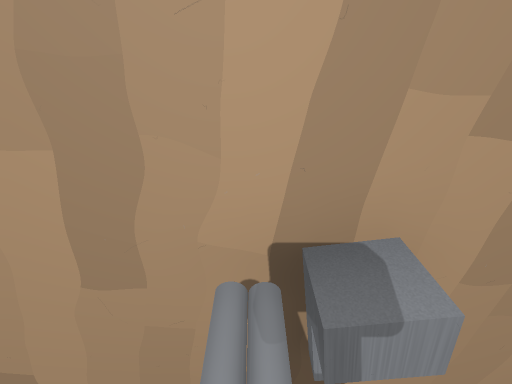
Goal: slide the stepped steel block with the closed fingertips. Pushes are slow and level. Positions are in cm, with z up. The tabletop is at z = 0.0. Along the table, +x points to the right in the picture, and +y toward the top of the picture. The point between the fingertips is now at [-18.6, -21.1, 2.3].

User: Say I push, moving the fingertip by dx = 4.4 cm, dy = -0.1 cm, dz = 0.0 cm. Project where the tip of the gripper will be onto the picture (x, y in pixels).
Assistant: [351, 295]

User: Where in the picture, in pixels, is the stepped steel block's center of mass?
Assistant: [359, 317]

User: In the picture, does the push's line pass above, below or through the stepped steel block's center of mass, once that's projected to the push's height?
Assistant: Above it

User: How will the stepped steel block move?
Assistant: It slides, and turns clockwise by about 25° (seen from above).

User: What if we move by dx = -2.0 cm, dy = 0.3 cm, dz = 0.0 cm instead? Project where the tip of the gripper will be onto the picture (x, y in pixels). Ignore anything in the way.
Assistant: [200, 290]

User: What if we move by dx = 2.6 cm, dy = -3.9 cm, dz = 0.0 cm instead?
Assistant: [302, 351]

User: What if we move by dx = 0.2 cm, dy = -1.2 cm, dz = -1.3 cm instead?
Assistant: [252, 290]

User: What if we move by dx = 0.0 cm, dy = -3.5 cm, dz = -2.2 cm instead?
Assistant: [249, 307]

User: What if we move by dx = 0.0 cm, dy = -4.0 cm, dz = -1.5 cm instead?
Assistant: [249, 325]
